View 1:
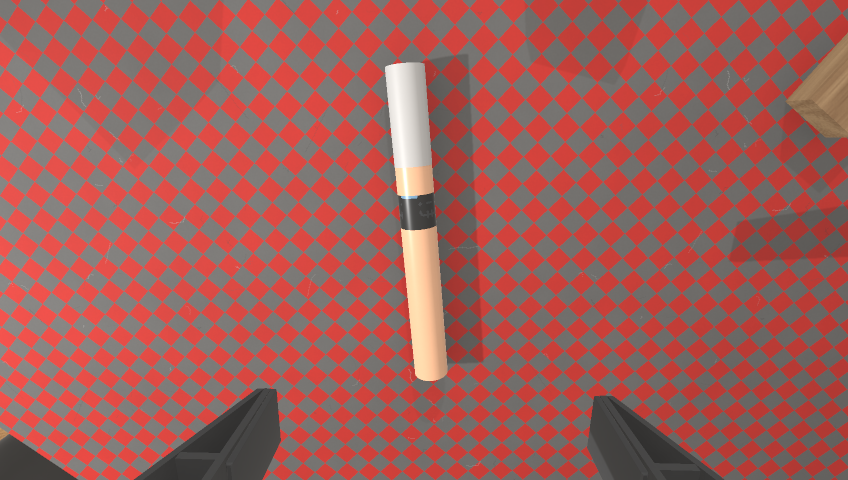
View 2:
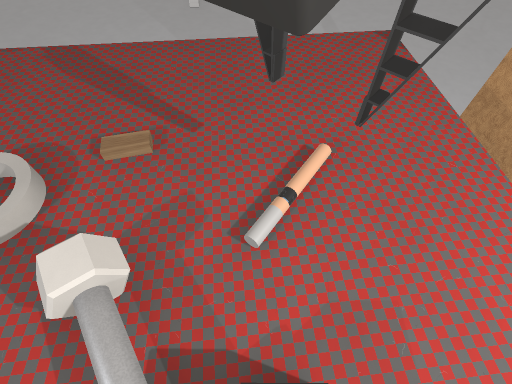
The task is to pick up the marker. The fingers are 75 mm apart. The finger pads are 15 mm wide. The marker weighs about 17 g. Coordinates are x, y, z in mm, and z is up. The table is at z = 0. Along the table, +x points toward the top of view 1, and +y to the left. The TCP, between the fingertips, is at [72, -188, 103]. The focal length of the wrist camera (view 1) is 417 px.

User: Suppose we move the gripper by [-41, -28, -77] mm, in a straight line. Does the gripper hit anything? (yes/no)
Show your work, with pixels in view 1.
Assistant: Path of the gripper's tip: [434, 418] to [495, 381]
Height above the table: 103 mm to 26 mm
Nothing is in the way.
Answer: no

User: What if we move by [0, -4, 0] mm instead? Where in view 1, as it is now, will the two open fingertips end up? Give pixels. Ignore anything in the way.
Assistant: [297, 415] and [608, 422]

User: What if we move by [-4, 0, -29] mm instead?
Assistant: [313, 364] and [553, 369]
